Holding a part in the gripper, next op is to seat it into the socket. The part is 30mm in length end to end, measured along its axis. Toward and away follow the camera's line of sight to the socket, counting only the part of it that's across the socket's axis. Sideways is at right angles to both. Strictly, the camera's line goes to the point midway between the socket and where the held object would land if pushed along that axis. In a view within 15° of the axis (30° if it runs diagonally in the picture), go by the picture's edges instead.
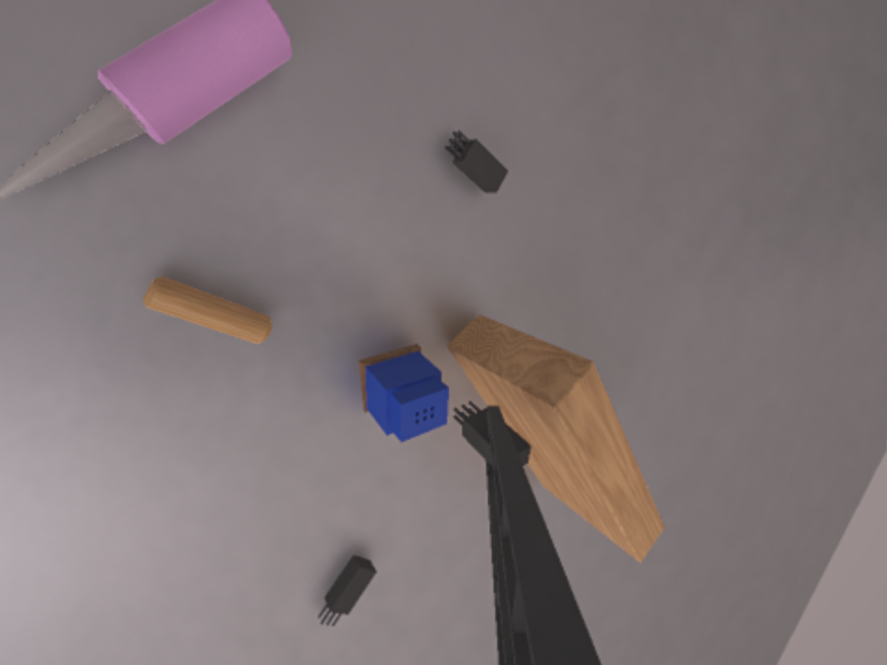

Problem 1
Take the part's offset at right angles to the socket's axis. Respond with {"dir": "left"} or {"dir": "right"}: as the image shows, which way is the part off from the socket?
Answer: {"dir": "right"}
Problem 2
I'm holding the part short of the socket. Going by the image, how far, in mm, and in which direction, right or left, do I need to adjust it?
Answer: 11.5 mm, left
